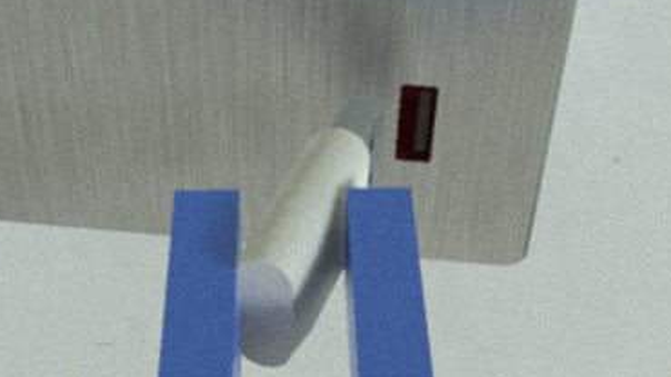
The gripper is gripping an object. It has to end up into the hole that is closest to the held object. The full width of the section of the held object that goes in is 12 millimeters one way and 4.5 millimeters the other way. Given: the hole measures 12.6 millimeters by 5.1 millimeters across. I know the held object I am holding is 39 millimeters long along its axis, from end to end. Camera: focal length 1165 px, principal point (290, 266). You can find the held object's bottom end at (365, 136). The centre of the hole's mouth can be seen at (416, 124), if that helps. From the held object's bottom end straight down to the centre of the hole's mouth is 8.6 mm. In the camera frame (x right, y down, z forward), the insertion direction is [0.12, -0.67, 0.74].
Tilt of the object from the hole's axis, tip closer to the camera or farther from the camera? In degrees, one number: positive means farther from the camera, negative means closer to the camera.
5
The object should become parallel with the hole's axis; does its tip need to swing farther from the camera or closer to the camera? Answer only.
closer
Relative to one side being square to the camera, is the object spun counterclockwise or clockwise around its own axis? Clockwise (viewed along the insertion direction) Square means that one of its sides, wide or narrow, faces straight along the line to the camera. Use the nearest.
counterclockwise
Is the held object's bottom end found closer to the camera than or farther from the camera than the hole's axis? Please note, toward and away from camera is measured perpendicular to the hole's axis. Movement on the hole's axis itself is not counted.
closer
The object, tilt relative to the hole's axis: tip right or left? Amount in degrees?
right, 12 degrees
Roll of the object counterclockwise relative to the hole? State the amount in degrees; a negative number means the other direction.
1
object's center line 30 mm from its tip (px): (290, 267)
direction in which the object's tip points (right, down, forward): [0.32, -0.56, 0.76]
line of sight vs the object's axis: 33 degrees
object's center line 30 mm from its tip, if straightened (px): (345, 296)
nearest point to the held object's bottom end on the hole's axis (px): (413, 162)
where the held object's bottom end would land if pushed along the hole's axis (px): (370, 99)
